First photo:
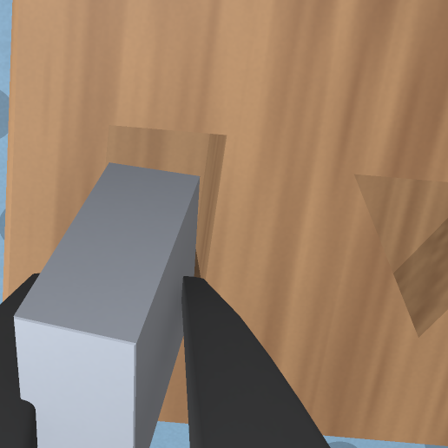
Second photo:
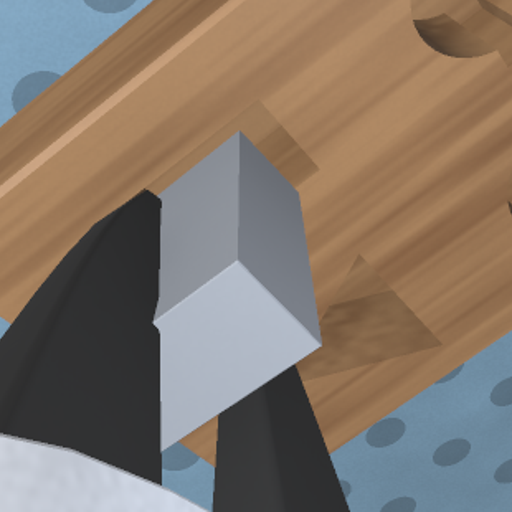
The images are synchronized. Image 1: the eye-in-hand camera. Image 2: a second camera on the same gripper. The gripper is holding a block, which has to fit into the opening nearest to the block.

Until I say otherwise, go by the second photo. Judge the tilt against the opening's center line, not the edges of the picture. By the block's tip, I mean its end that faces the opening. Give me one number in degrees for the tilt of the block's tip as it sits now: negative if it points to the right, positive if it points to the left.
-12°
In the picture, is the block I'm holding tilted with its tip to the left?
No
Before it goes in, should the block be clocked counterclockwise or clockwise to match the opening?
clockwise
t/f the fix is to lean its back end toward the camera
false
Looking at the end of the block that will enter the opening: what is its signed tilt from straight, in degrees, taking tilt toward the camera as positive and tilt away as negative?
-12°
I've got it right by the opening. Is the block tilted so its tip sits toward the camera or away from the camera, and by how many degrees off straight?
Tip away from the camera, 12°
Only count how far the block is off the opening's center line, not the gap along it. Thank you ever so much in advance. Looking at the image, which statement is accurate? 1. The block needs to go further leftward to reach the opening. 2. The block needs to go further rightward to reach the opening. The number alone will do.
2
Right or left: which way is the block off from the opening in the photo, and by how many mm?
Left, 2.7 mm
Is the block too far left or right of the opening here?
left
